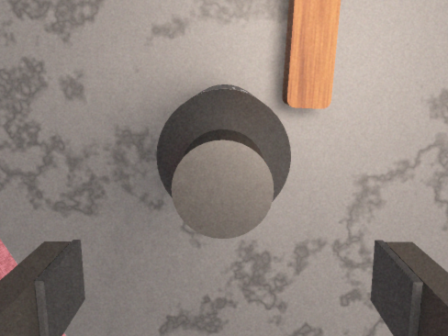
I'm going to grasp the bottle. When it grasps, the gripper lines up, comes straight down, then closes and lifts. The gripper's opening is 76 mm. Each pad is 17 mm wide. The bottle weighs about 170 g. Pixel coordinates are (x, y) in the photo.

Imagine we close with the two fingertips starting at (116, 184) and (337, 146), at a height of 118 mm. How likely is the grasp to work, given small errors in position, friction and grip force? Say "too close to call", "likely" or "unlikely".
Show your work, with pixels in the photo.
Way in: clear.
The fingers overlap it by 27 mm from their tips.
Width at the pads: 30 mm
Once gripped, the pads press on it about 30° from head-on.
Weight: about 170 g
Center of mass: (224, 141), 1 mm horizontally from the middle of where it's gripped
The pads can hold that.
Answer: likely
